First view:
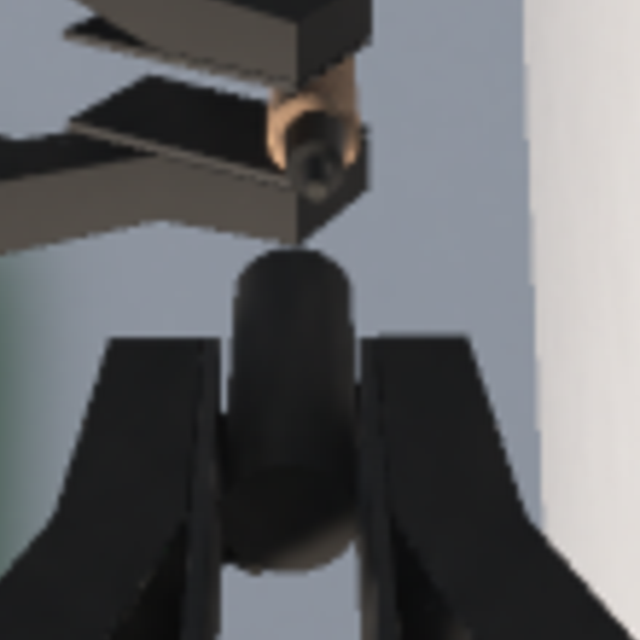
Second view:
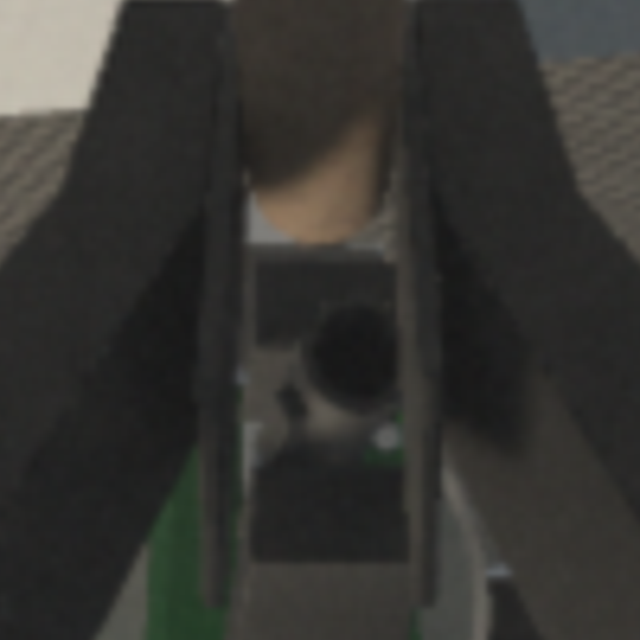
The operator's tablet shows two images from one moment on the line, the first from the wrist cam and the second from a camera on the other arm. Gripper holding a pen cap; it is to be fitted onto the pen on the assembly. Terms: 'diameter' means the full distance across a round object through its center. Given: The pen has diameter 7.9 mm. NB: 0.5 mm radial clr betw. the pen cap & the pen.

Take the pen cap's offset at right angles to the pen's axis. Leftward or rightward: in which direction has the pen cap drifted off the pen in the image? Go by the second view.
Rightward
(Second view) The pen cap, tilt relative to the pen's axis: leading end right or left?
Right
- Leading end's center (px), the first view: (293, 293)
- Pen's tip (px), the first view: (316, 191)
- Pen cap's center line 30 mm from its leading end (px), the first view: (288, 519)
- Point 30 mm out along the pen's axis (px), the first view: (320, 327)
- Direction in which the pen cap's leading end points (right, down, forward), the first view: [0.02, -0.42, 0.91]
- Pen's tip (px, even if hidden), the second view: (319, 229)
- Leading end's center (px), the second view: (359, 351)
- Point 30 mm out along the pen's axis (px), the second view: (319, 323)
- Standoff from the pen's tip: 30.2 mm
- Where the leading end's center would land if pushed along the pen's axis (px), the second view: (365, 260)
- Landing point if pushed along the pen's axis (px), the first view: (293, 160)
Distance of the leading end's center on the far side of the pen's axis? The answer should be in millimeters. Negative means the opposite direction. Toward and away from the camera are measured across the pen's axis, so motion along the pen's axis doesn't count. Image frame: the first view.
-3.9
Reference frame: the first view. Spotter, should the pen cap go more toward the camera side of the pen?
No
